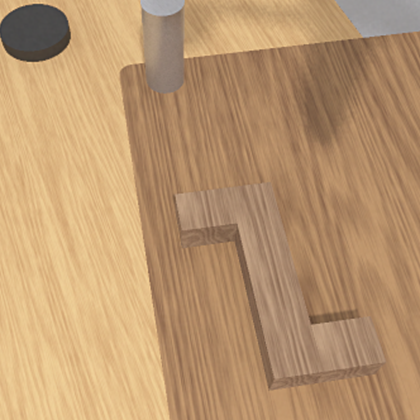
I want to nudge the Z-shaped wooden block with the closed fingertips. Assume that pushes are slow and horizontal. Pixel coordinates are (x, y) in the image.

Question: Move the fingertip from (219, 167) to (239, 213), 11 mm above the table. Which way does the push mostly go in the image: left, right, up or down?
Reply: down

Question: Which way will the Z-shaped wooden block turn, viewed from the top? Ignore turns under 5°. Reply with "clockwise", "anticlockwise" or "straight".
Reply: straight
